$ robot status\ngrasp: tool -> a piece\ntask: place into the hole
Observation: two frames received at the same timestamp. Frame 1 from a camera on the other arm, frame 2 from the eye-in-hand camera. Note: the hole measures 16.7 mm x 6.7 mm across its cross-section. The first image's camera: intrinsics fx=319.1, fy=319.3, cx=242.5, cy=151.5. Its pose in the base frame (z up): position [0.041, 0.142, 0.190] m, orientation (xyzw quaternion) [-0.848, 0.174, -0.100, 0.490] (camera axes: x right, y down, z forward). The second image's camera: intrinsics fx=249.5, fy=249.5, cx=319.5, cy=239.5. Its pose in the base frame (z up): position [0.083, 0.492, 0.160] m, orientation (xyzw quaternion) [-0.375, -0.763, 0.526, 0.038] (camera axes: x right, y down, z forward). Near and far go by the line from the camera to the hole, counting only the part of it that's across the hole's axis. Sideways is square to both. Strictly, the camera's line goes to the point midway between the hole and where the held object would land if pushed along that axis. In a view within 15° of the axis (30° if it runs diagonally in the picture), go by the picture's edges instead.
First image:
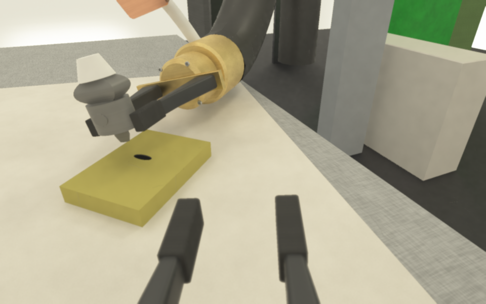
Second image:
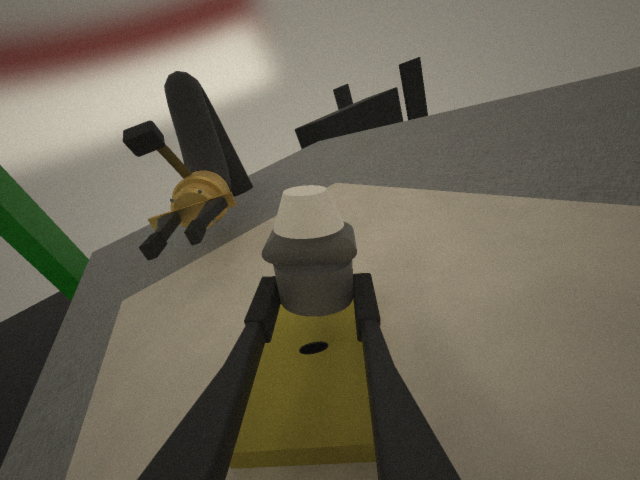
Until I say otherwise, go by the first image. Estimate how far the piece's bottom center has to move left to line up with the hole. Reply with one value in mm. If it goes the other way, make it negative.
-11.4

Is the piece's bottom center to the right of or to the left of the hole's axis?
left

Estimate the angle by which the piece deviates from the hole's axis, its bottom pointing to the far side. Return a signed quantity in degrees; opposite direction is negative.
-10

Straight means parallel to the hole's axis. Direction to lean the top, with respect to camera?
Toward the camera.

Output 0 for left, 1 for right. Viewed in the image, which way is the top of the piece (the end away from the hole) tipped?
0

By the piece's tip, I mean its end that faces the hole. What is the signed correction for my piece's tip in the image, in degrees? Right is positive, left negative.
-11°

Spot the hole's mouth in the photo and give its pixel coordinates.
(142, 157)

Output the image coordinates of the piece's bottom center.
(125, 141)

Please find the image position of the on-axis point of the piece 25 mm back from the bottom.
(112, 112)

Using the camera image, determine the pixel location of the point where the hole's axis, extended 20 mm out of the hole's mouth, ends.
(138, 136)

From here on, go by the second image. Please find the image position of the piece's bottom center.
(318, 313)

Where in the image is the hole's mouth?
(313, 347)

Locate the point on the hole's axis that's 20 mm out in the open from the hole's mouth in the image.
(300, 323)

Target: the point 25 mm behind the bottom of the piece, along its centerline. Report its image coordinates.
(314, 276)

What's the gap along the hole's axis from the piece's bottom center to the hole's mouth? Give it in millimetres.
17.4 mm

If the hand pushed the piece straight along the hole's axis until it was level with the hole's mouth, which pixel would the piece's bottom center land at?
(328, 334)

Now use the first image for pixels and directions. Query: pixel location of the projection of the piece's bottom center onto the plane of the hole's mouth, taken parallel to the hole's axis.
(128, 159)

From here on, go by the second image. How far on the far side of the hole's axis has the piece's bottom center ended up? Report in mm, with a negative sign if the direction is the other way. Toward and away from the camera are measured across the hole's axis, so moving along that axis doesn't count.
3.0

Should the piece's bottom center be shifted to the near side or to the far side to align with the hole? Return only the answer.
near side
